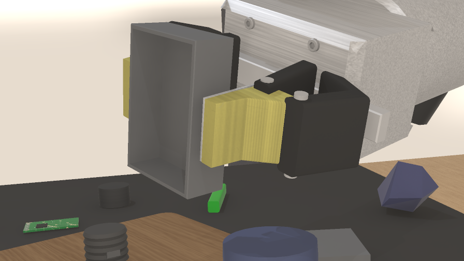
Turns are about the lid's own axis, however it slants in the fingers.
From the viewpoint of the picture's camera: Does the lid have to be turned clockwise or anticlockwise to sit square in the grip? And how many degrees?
clockwise, 6°
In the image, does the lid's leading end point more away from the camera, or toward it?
toward
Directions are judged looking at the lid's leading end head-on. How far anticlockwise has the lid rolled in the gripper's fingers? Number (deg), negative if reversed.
+6
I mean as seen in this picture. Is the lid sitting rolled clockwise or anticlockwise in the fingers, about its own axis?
anticlockwise
